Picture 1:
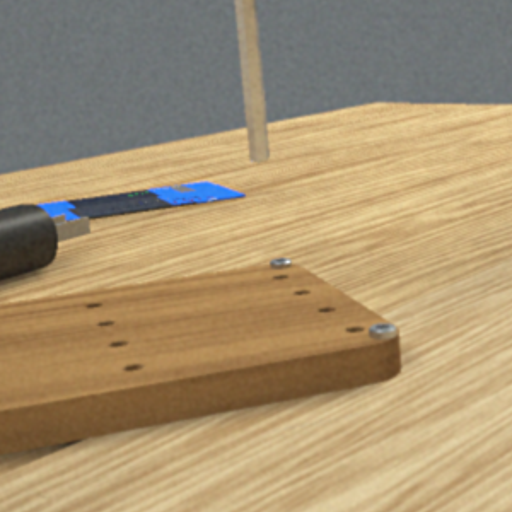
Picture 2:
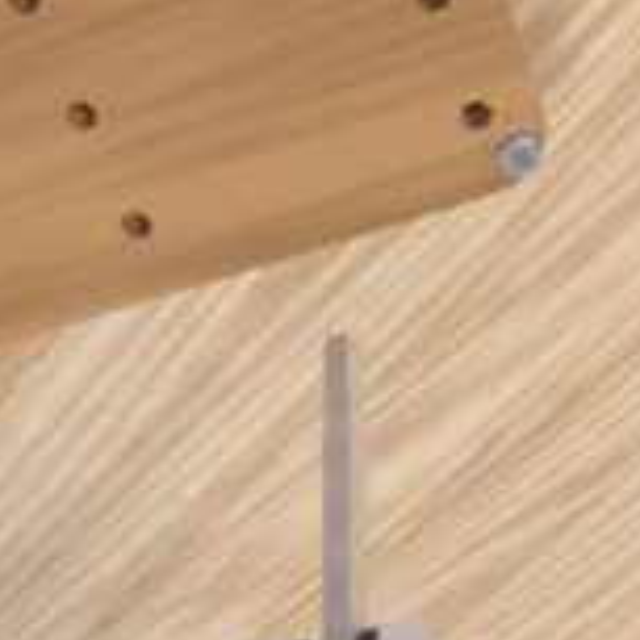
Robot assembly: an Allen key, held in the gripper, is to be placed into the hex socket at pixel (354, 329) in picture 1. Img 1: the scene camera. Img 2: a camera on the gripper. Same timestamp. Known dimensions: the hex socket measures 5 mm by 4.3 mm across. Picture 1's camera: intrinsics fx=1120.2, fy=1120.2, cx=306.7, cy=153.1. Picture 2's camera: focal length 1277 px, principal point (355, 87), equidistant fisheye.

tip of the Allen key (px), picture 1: (259, 159)
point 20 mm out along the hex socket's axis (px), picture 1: (349, 247)
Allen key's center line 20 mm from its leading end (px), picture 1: (252, 76)
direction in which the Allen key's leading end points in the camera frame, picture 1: [0.07, 0.92, 0.38]
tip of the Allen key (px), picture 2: (343, 342)
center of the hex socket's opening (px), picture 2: (475, 116)
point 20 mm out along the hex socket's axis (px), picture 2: (490, 185)
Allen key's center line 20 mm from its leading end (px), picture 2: (344, 486)
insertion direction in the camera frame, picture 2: [-0.01, -0.42, 0.91]
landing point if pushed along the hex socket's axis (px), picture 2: (342, 163)
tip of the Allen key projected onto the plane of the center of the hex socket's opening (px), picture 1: (273, 343)
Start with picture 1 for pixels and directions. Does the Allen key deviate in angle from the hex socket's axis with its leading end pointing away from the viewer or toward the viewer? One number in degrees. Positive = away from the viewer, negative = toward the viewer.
14
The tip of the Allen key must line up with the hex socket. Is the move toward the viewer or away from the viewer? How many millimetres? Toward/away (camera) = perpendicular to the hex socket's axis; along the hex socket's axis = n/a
7 mm away
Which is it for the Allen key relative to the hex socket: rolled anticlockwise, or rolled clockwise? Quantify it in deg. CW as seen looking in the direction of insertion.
Hard to tell from this view: somewhere between 31° clockwise and 2° anticlockwise. I'd look again from closer, or from another side.
